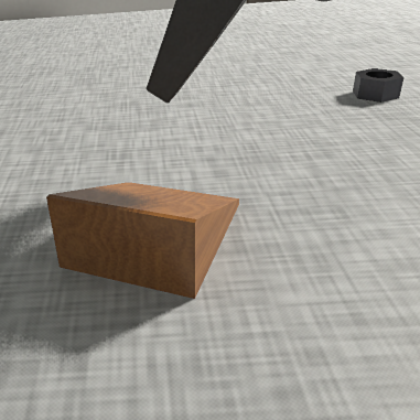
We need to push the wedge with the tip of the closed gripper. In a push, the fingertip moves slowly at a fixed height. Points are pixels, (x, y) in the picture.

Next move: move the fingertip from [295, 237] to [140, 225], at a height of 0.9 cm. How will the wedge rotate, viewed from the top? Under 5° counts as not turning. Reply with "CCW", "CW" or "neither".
neither
